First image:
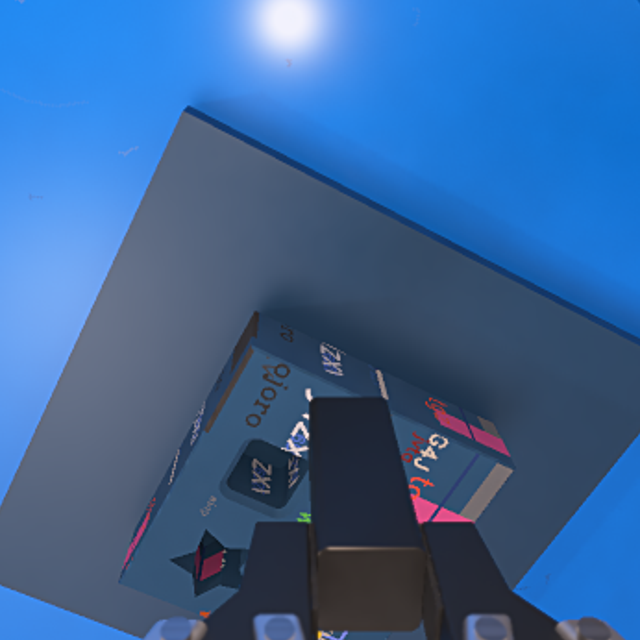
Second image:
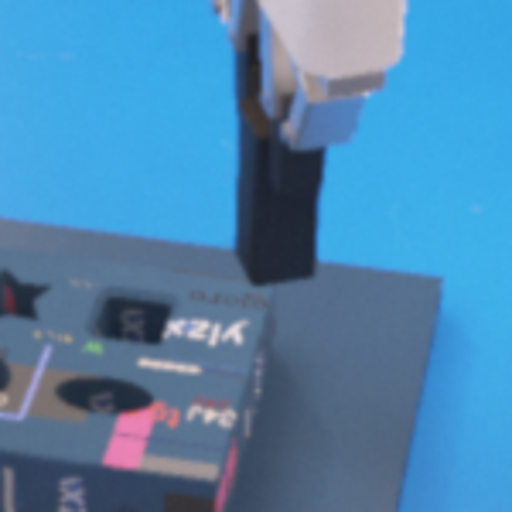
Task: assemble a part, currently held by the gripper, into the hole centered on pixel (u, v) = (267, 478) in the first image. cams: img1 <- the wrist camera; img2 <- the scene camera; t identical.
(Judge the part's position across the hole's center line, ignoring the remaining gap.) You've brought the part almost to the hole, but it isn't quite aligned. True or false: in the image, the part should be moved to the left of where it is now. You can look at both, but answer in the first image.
True
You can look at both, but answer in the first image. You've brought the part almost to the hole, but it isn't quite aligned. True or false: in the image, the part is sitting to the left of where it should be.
False
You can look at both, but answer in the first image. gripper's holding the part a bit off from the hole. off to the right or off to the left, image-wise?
to the right
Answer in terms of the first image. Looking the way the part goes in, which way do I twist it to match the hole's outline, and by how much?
Clockwise, 27°
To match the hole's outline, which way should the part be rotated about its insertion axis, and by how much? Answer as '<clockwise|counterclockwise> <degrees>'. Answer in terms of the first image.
clockwise 27
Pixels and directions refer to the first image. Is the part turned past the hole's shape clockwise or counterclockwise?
counterclockwise
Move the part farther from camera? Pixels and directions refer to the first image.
Yes
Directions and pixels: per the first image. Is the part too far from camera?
No
